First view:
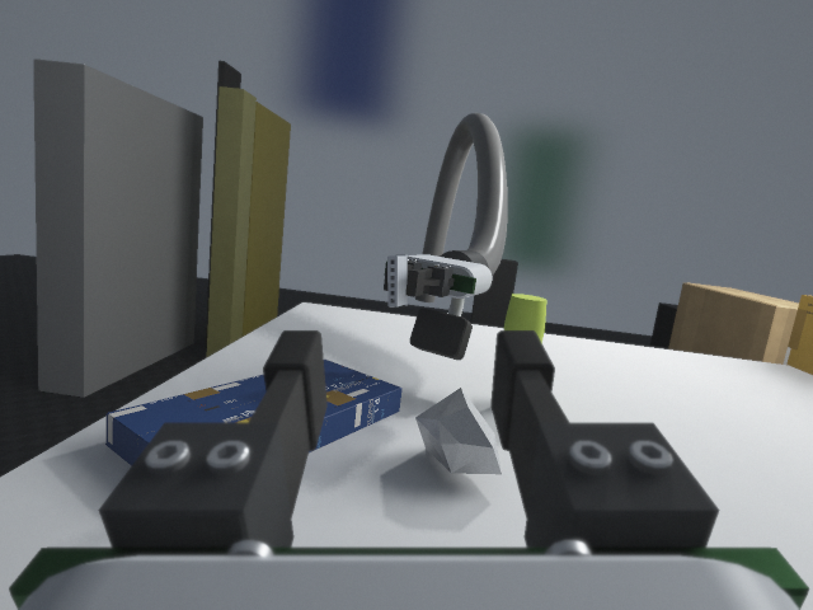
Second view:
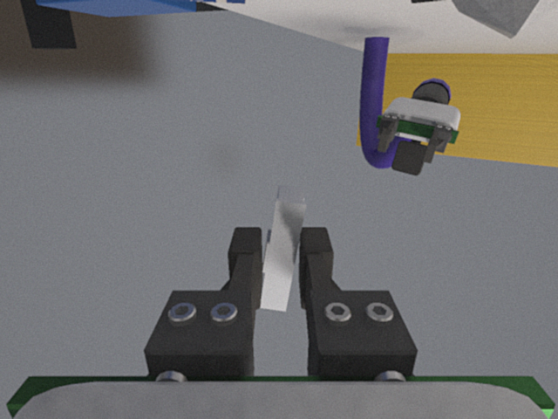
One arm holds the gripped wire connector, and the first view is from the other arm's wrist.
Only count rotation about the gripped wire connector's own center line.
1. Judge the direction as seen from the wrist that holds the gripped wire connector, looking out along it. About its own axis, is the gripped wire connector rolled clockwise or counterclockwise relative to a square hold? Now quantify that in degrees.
8.4 deg clockwise

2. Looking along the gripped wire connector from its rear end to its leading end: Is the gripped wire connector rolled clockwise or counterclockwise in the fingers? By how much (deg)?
8.4 deg clockwise
